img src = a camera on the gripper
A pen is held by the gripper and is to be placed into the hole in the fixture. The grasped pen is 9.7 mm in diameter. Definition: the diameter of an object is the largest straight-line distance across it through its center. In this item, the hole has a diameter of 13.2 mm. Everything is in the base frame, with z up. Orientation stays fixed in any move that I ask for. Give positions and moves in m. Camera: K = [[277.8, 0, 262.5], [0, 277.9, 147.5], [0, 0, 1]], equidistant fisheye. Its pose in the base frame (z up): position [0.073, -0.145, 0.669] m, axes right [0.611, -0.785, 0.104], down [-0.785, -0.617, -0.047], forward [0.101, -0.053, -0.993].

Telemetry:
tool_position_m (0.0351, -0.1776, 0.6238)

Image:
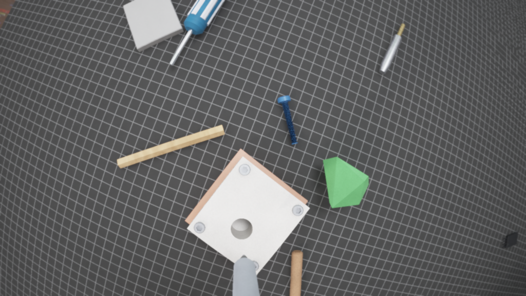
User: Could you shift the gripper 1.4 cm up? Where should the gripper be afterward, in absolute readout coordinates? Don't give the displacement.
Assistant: (0.0351, -0.1776, 0.6378)
